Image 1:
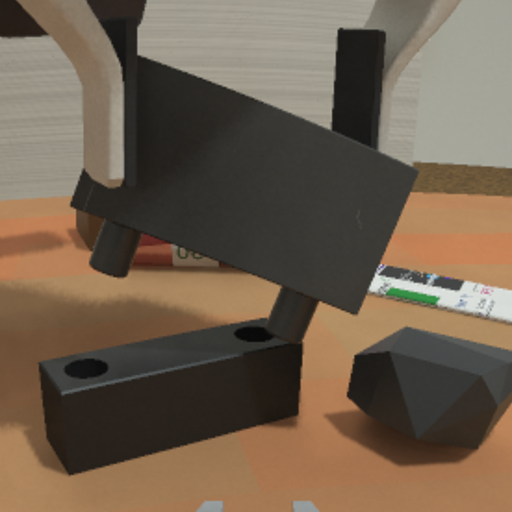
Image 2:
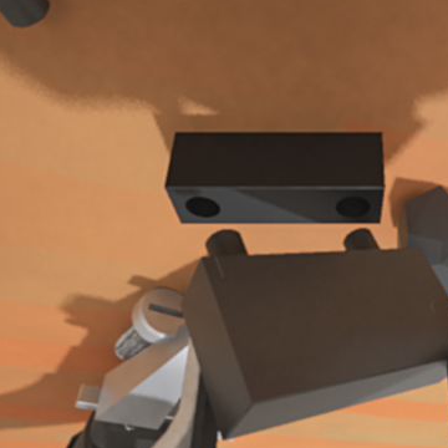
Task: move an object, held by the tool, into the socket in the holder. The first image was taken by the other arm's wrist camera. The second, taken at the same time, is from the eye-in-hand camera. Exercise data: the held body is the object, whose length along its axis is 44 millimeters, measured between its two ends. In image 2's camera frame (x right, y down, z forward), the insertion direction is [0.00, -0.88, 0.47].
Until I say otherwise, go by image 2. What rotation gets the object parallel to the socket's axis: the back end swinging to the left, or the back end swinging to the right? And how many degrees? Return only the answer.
23 degrees left

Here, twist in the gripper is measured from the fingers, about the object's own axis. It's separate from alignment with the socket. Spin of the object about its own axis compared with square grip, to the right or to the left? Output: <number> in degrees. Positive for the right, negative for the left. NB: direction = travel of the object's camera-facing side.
29
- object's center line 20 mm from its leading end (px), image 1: (230, 216)
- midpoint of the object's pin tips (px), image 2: (295, 237)
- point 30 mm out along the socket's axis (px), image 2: (271, 308)
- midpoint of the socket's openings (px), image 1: (174, 350)

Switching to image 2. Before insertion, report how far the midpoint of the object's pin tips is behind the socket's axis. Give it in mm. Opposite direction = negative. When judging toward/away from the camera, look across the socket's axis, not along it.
-1

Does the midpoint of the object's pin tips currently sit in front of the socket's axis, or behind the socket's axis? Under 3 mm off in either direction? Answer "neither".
neither
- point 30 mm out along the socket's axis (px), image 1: (174, 214)
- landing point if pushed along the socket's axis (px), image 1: (195, 345)
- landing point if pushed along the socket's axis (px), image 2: (296, 207)

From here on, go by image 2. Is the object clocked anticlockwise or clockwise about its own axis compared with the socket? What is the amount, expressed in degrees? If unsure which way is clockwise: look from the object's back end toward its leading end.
29 degrees clockwise

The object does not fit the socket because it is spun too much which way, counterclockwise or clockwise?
clockwise
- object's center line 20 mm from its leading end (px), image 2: (324, 301)
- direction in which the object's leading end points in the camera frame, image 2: [-0.39, -0.81, 0.43]
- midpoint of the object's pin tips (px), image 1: (195, 304)
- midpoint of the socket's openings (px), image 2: (277, 207)
